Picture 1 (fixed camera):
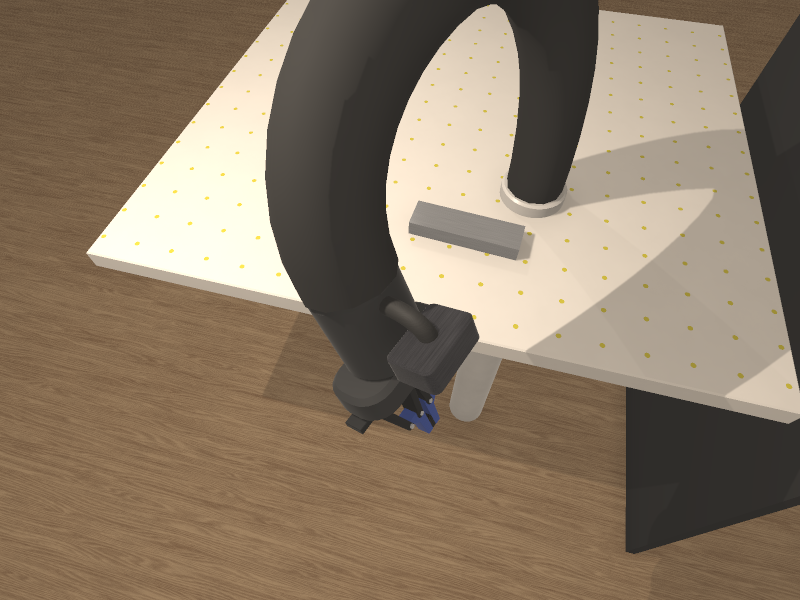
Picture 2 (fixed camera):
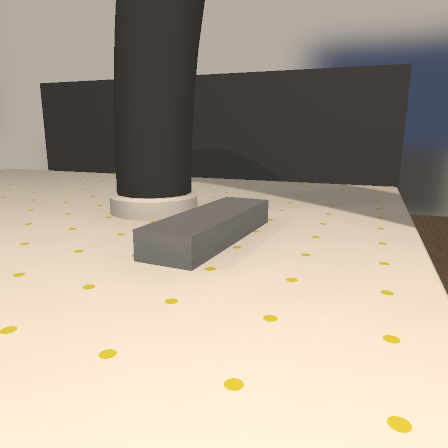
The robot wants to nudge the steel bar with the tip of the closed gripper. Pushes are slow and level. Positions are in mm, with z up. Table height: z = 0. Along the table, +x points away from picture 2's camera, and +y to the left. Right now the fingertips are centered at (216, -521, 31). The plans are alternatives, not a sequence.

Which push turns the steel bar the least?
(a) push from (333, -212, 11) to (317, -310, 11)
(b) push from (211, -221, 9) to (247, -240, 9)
(b)

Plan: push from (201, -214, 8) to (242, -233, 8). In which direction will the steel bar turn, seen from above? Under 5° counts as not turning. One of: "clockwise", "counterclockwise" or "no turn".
no turn
